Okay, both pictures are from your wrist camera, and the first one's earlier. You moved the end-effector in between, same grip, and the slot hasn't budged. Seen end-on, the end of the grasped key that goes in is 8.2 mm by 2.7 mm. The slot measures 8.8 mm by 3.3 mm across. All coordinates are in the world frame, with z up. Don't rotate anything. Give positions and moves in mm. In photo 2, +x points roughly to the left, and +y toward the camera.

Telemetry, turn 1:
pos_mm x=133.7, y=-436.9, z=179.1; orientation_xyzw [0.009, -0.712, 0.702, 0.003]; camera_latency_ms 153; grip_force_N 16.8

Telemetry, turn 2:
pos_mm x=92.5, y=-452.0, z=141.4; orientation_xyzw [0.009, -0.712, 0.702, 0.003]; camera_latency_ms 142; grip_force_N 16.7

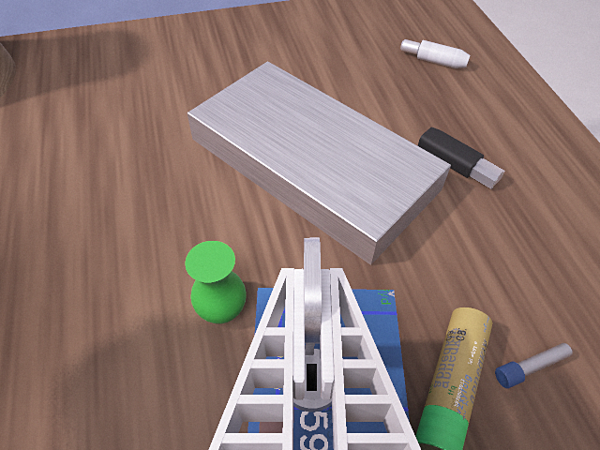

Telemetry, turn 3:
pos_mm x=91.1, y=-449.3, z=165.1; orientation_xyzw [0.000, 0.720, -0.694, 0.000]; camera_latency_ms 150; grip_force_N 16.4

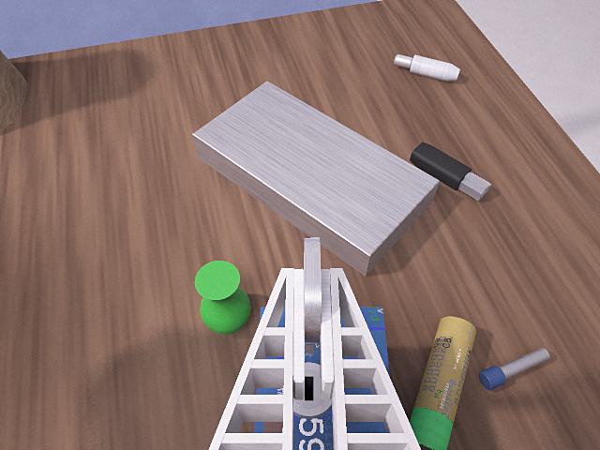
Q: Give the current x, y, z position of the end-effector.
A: x=91.1, y=-449.3, z=165.1
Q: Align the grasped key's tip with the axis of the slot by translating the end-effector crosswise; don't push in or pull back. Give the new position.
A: x=90.9, y=-445.8, z=165.1
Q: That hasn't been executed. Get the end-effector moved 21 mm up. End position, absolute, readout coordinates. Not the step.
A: x=91.1, y=-449.3, z=186.1
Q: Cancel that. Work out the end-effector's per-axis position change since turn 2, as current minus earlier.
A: x=-1.4, y=2.7, z=23.7
